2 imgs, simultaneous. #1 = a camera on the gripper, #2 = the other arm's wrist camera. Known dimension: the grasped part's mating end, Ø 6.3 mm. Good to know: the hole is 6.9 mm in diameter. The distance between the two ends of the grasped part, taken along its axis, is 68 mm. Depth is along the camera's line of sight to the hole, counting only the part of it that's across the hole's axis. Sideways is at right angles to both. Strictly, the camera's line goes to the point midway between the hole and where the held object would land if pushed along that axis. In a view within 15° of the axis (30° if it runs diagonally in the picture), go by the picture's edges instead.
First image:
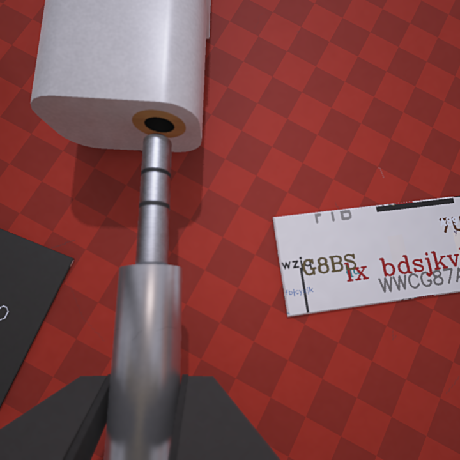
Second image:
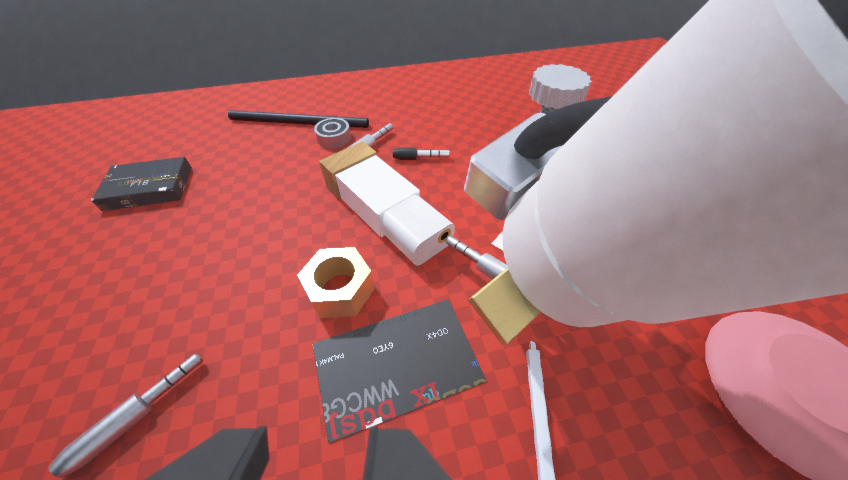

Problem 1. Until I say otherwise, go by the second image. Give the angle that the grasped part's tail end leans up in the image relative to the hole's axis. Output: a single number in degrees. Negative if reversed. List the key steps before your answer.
Tip at (447, 238)
30 mm back along its center line: (482, 261)
If it were straight, that would be at (480, 266)
The difference has a component of 5.2 px up in the image
At about 1.6 px/mm, that's 5.2 / 1.6 = 3.2 mm
Its tail end leans asin(3.2 / 30) = 6° that way, so its tip points down in the image
=> 6
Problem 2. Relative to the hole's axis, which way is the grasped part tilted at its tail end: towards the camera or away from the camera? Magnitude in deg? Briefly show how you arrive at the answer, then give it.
Tip at (447, 238)
30 mm back along its center line: (482, 261)
If it were straight, that would be at (480, 266)
The difference has a component of 1.4 px towards the camera
At about 0.54 px/mm, that's 1.4 / 0.54 = 2.6 mm
Its tail end leans asin(2.6 / 30) = 5° that way, so its tip points away from the camera
=> 5° towards
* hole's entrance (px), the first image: (159, 125)
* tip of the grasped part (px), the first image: (157, 139)
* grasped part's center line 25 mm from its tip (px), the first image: (152, 244)
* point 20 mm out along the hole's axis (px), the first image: (154, 208)
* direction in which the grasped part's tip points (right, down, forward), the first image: [-0.03, -0.96, 0.27]
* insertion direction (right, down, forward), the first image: [0.02, -0.99, 0.14]
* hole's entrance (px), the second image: (444, 235)
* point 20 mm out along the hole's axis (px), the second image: (465, 253)
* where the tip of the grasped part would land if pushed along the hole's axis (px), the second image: (444, 235)
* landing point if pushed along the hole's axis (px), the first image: (158, 124)
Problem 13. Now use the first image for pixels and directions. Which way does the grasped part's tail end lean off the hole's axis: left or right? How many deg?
1° right
